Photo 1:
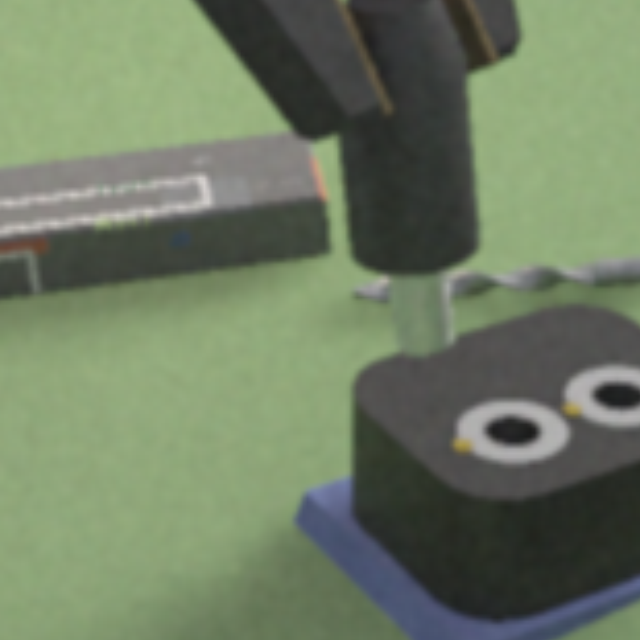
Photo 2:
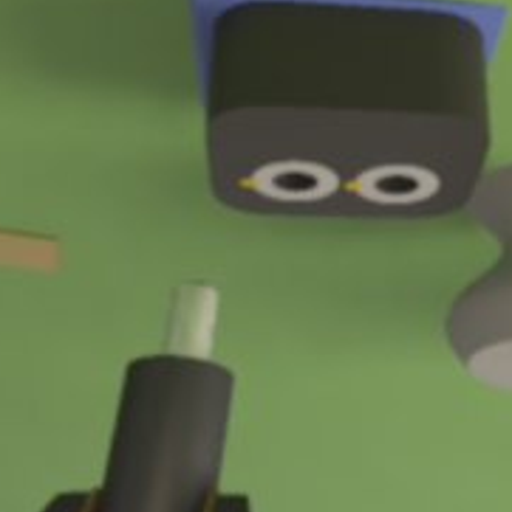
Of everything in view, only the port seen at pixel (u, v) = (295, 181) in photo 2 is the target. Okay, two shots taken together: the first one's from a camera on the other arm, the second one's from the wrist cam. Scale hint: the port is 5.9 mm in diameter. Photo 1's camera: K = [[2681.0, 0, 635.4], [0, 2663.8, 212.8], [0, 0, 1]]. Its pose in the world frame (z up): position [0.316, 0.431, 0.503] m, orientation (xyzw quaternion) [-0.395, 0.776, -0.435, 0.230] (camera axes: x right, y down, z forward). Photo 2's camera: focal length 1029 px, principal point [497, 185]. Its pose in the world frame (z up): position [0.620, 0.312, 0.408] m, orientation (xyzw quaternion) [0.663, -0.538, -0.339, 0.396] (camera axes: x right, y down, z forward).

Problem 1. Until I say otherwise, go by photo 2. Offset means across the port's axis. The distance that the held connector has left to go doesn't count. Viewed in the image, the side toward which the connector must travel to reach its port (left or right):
Right

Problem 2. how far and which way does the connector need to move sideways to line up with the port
11.3 mm right

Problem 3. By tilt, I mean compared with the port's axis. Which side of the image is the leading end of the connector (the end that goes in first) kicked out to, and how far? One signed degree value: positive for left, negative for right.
-5°

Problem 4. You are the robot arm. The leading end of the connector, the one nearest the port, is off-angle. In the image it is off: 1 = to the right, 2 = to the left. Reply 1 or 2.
1

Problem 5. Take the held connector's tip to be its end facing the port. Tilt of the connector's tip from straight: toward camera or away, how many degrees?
Away, 3°

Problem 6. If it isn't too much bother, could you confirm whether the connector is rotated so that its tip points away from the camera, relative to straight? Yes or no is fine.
Yes
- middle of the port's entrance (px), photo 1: [512, 431]
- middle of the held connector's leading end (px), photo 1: [425, 346]
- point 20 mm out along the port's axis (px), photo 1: [520, 256]
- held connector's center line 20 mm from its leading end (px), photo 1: [406, 158]
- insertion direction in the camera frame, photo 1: [-0.06, 0.88, 0.47]
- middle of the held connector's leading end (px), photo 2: [196, 287]
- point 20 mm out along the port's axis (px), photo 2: [291, 330]
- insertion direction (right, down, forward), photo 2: [-0.06, -0.90, 0.44]
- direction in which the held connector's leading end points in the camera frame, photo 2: [0.01, -0.86, 0.51]
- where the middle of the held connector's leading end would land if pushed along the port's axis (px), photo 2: [203, 184]
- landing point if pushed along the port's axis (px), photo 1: [422, 471]
